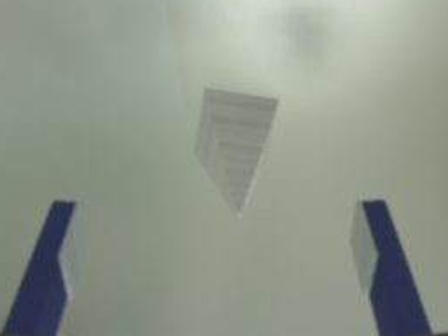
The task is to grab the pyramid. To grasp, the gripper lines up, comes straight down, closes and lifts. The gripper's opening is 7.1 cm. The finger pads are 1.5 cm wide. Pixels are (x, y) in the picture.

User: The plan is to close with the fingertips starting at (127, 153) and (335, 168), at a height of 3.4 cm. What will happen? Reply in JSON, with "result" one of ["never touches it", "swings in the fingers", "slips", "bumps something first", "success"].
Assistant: {"result": "success"}
